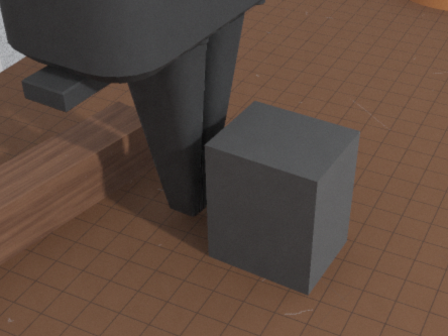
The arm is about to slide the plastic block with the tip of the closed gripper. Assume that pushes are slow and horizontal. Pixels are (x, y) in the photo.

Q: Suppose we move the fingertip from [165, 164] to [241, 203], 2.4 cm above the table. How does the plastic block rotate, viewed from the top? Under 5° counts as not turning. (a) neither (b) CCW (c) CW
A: b

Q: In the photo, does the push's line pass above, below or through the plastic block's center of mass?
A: Below it

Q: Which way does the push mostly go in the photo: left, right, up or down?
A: right
